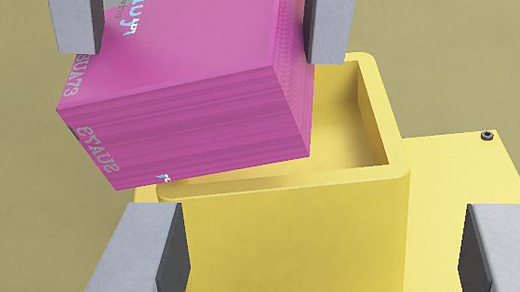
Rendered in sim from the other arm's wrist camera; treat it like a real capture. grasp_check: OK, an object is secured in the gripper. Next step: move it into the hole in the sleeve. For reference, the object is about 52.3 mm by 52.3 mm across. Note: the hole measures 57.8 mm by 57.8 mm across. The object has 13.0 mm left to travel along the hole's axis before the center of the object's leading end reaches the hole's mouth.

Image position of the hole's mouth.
(276, 116)
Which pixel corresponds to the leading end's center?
(222, 106)
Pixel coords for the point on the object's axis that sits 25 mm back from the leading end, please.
(184, 31)
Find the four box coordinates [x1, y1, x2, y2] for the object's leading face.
[120, 30, 315, 190]
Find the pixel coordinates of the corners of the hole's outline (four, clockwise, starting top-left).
(182, 75), (357, 60), (389, 164), (177, 185)
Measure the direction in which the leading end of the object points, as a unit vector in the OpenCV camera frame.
[0.26, 0.59, 0.76]
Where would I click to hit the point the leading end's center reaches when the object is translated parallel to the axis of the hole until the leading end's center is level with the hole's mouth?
(228, 145)
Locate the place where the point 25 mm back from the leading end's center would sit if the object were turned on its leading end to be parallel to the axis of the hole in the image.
(209, 20)
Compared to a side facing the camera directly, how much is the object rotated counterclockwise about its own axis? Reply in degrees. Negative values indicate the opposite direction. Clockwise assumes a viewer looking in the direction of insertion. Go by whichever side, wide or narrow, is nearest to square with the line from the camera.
-24
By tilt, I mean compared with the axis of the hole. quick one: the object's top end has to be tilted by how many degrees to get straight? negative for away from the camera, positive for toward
-6°
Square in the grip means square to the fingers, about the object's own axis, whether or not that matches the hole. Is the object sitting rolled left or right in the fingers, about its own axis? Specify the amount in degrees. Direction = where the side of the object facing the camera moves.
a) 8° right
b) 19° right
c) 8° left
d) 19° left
c
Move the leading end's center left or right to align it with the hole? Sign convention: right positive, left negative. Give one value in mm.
+15.0
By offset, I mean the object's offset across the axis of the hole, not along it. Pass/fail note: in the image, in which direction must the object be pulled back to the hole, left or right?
Right
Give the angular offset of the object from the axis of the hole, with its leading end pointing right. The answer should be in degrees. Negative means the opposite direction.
+15
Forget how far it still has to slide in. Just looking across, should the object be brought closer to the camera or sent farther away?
farther away
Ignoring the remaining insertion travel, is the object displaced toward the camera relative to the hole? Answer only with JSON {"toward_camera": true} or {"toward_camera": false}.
{"toward_camera": true}
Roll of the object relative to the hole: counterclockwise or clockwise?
Clockwise
